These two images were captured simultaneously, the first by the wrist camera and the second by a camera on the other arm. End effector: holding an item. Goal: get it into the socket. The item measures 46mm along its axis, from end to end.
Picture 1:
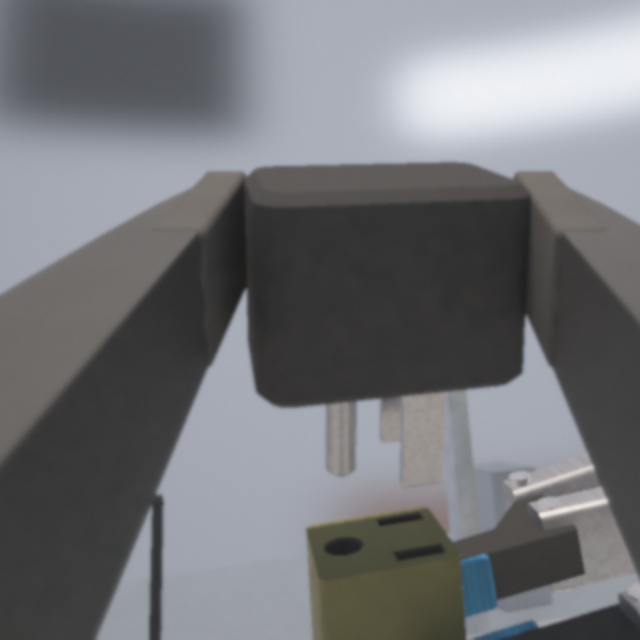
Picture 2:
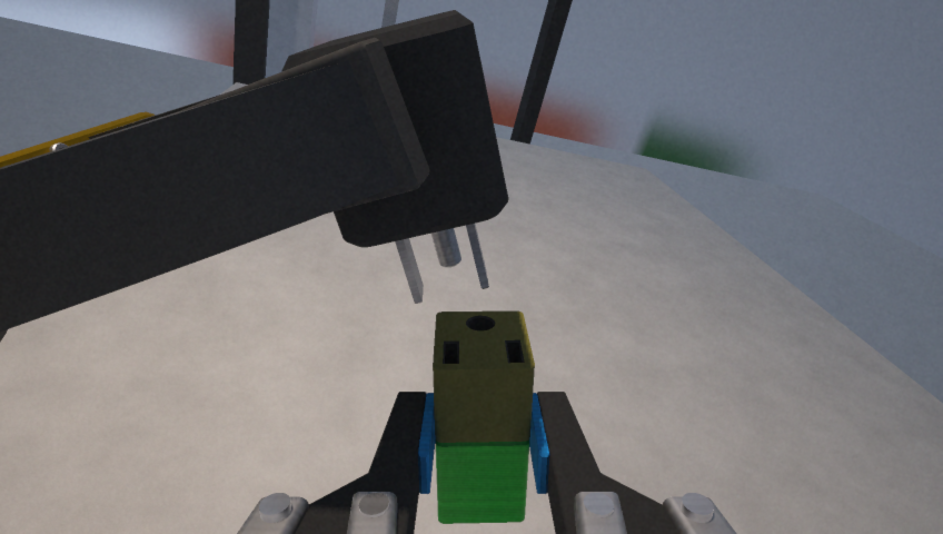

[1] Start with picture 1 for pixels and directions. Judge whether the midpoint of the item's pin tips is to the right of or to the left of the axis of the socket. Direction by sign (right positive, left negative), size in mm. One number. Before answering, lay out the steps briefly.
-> Tip at (377, 464), socket at (378, 540)
Gap along the axis ≈ 14.1 mm
Pushed straight in, it lands at (384, 557)
Its miss has a component of 4.0 px right
Scale that way ≈ 6.28 px/mm
Offset = 4.0 / 6.28 = 0.6 mm
Answer: 0.6

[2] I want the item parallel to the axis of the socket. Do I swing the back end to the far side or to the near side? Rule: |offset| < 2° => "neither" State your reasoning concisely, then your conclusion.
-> If it were straight, the item would be seen about 71° from end-on
It's seen about 59° from end-on
Its back end leans 71 - 59 = 12° to the near side, so its tip points to the far side
Answer: far side

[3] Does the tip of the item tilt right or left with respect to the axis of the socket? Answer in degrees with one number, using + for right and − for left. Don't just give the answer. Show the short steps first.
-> Tip at (377, 464)
30 mm back along its center line: (379, 280)
If it were straight, that would be at (364, 272)
The difference has a component of 13.9 px right
At about 6.48 px/mm, that's 13.9 / 6.48 = 2.1 mm
Its back end leans asin(2.1 / 30) = 4° that way, so its tip points left
Answer: -4

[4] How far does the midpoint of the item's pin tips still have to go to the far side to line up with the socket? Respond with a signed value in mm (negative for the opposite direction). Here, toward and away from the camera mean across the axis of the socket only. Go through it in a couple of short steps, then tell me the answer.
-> Picture 1: tip at (377, 464), socket at (378, 540)
Picture 2: tip at (451, 276), socket at (481, 337)
Let g be the gap along the axis, d the offset away from picture 1's camera, and s the offset to the right in picture 1
s ≈ 0.6 mm
In picture 1 it looks 10.4 mm out along the axis: 0.91 g + 0.41 d = 10.4
In picture 2 it looks -6.2 mm across the axis (right is positive): 0.99 d - 0.14 s = -6.2
Solving: g = 14.2 mm, d = -6.2 mm
Answer: 6.2
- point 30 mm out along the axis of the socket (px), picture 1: (366, 355)
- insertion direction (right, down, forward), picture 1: [0.07, 1.00, -0.06]
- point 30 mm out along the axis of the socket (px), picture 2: (483, 200)
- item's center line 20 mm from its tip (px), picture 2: (425, 181)
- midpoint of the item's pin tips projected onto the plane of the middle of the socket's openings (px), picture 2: (452, 336)

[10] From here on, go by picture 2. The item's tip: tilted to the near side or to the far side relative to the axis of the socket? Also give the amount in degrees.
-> far side, 2°

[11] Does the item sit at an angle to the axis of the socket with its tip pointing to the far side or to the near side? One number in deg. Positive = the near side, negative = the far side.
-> -2
